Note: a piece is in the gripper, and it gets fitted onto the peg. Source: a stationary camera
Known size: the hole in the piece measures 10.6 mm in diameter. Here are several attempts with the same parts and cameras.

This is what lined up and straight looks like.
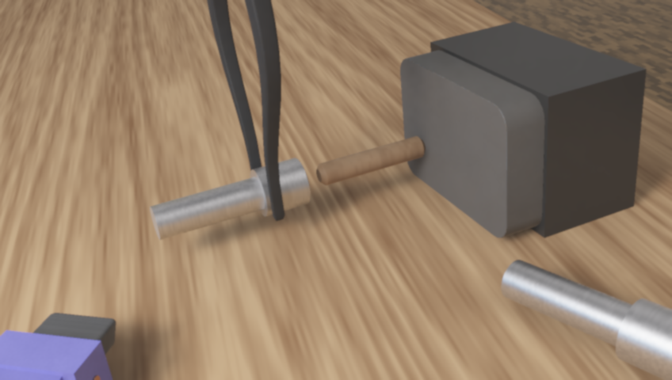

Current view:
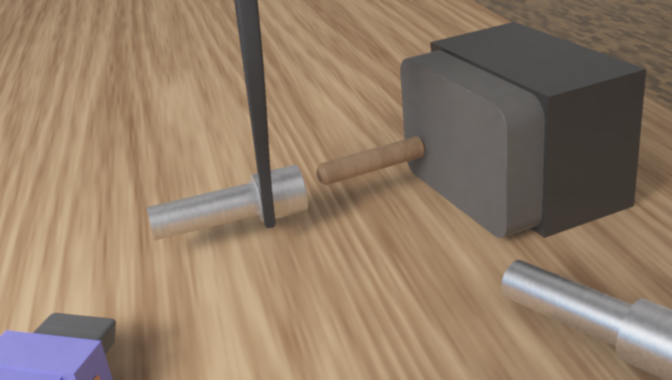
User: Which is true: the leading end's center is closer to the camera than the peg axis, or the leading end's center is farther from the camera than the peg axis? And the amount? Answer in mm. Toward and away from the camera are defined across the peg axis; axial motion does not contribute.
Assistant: 2.5 mm closer
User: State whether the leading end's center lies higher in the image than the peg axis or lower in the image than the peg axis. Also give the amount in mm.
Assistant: 2.9 mm lower
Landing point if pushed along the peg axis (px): (322, 181)
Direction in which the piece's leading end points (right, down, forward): [0.94, -0.23, 0.23]
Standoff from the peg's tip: 10.2 mm

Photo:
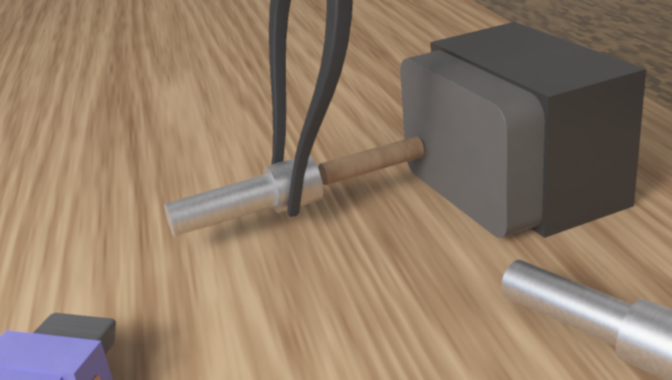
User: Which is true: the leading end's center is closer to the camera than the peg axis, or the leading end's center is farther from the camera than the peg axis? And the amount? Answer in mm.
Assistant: 0.0 mm
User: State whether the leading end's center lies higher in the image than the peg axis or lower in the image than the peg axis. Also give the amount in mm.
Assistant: 0.1 mm lower
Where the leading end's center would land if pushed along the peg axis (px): (318, 175)
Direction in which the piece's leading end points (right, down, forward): [0.91, -0.28, 0.31]
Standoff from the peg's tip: 2.3 mm

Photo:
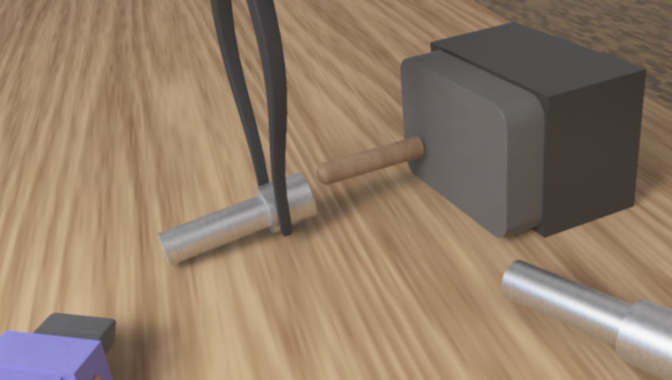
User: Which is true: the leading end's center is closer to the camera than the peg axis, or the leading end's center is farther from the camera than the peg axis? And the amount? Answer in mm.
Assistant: 1.5 mm closer
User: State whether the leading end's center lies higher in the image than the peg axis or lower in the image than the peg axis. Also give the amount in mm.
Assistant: 6.3 mm lower
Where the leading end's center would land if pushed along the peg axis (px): (323, 189)
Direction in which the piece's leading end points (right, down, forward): [0.90, -0.35, 0.27]
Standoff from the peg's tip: 8.2 mm

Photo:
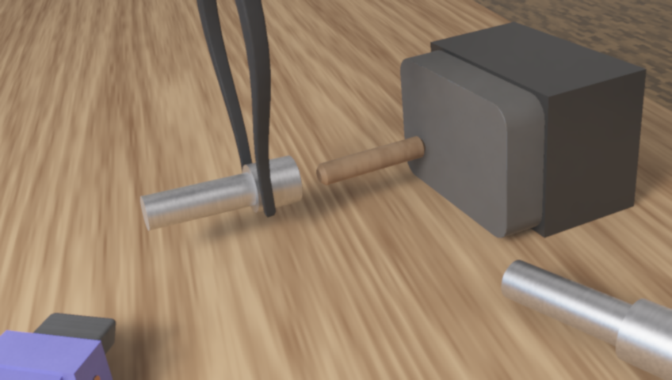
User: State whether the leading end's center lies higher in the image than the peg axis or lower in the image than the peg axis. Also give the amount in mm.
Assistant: 1.8 mm higher
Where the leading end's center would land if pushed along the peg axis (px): (317, 171)
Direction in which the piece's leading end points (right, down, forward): [0.91, -0.22, 0.35]
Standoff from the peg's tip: 11.4 mm

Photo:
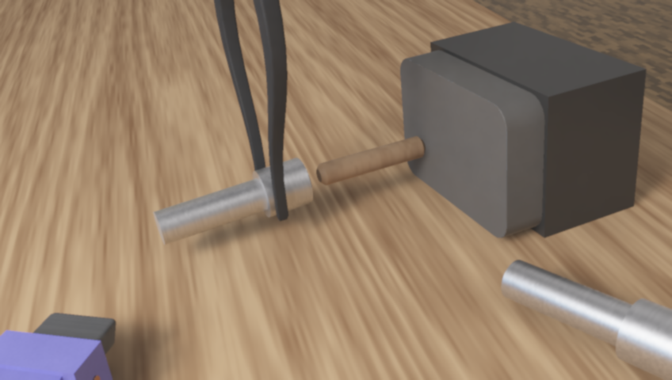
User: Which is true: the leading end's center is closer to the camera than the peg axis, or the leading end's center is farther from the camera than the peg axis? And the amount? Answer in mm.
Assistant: 0.1 mm closer
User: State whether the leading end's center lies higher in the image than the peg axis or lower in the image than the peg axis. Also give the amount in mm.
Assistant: 0.1 mm lower
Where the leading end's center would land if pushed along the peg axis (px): (318, 175)
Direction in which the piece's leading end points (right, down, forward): [0.90, -0.31, 0.30]
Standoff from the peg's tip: 7.2 mm

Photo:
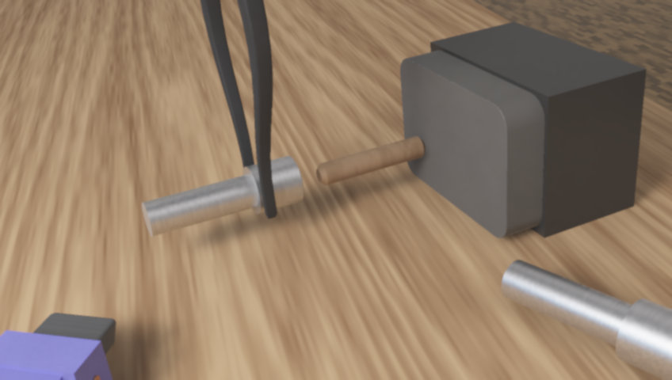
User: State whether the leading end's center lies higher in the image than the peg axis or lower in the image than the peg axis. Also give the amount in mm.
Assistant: 1.7 mm higher
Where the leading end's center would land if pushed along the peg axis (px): (317, 171)
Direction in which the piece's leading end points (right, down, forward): [0.90, -0.26, 0.35]
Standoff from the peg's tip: 11.2 mm

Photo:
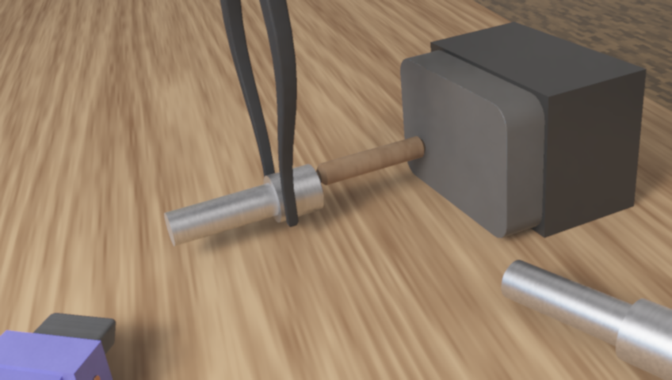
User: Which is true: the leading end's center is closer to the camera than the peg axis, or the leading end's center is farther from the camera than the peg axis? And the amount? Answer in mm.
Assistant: 0.4 mm closer
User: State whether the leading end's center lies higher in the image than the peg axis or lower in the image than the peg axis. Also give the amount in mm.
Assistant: 4.2 mm lower
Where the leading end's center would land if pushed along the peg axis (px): (321, 184)
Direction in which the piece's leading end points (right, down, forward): [0.91, -0.27, 0.32]
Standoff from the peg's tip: 3.4 mm
